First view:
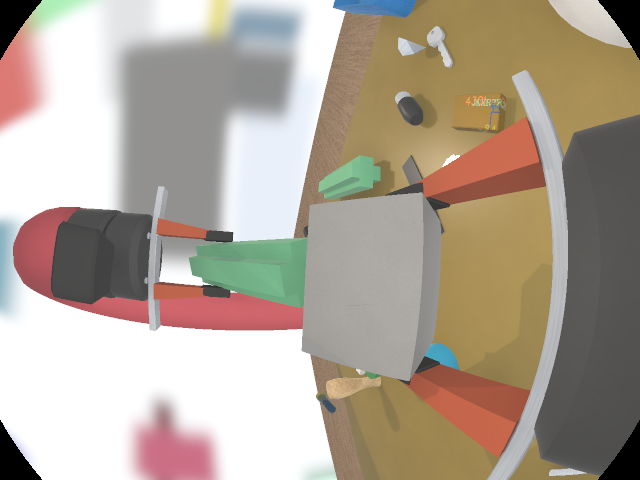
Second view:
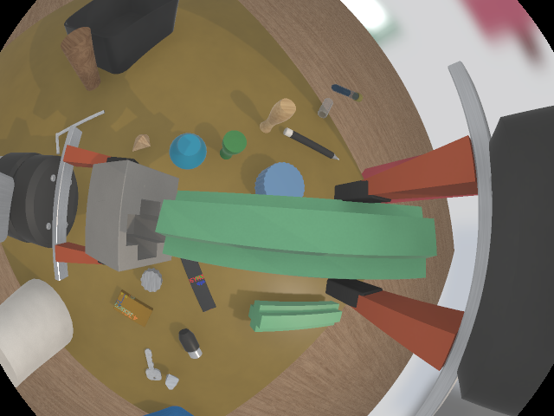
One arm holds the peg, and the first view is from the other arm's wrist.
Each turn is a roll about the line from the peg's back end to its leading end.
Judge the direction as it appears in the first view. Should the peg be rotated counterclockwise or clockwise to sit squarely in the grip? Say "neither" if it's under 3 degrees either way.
clockwise

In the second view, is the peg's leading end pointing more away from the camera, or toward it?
away

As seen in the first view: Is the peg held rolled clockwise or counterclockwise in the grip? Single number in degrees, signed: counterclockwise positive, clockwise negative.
16

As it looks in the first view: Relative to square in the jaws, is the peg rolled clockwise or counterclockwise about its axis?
counterclockwise

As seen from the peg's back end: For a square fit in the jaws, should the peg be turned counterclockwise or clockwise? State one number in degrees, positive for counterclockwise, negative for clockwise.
16
